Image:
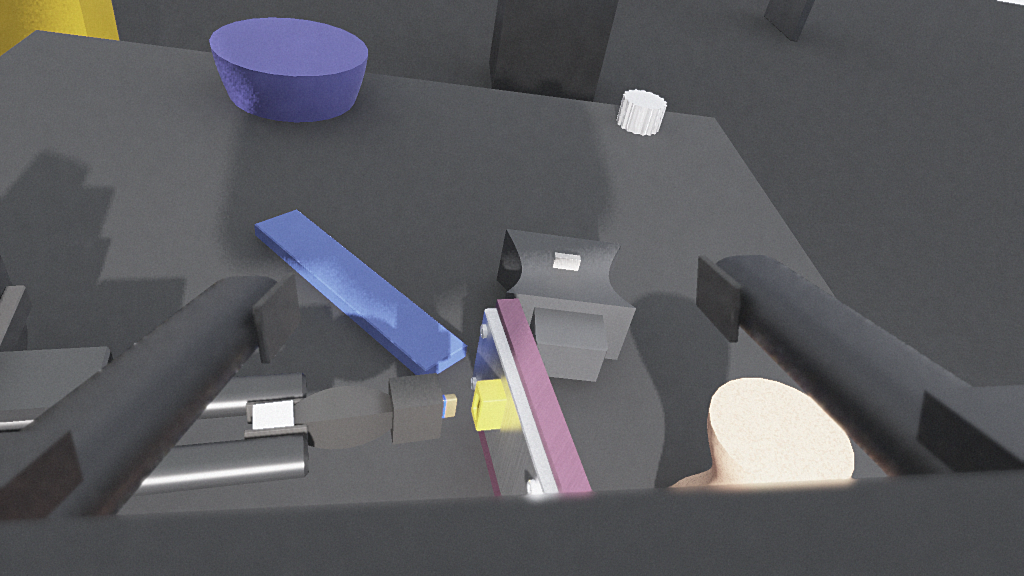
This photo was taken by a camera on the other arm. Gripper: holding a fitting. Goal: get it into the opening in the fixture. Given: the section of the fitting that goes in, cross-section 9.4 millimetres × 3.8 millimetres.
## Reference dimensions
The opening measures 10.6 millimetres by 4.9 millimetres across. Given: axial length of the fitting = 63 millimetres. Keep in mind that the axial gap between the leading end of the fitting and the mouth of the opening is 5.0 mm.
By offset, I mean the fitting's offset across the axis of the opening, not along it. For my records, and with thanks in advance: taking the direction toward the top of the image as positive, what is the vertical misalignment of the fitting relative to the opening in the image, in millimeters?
+1 mm

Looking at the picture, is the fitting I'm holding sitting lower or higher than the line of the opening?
higher

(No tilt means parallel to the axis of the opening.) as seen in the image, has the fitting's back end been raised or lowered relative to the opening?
it's been lowered.

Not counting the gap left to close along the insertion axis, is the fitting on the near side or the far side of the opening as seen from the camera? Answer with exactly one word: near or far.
far

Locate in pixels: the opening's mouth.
[476, 406]

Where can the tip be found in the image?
[454, 403]

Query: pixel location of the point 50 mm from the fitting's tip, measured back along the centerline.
[298, 423]

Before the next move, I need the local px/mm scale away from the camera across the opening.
0.7

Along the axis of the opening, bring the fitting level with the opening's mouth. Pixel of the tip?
[469, 402]

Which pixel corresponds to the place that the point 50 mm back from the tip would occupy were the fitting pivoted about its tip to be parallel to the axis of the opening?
[297, 417]
